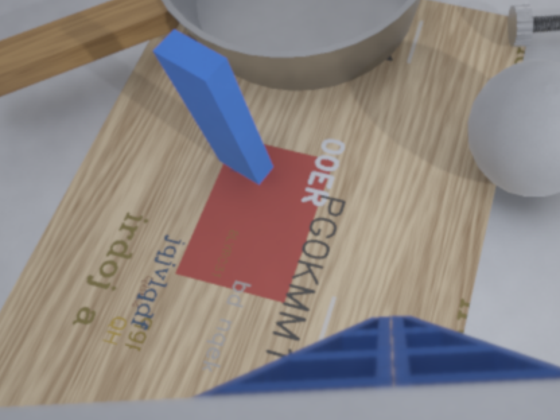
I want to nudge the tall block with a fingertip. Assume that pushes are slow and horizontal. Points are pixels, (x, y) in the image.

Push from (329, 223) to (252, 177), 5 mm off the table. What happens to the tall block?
It slides, and turns clockwise by about 20° (seen from above).
